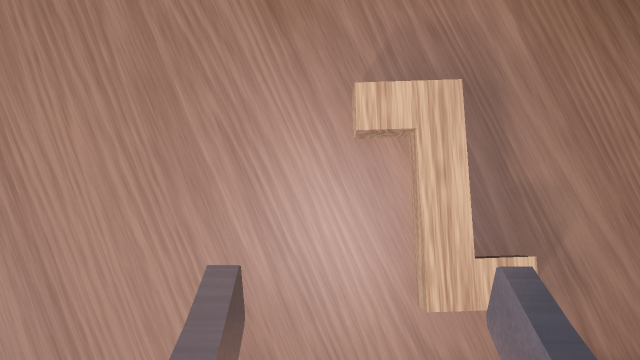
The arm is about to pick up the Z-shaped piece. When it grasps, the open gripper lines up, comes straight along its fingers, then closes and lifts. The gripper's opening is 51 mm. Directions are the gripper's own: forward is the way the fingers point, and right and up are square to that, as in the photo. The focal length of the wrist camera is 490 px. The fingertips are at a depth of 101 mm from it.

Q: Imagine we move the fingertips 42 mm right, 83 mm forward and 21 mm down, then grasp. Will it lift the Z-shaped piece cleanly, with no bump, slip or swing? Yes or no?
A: Yes

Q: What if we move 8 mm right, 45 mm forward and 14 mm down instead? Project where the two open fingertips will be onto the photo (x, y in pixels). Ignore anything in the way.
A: (295, 227) and (464, 228)

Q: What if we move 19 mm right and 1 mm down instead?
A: (334, 296) and (580, 297)

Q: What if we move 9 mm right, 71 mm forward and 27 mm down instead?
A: (299, 217) and (441, 217)
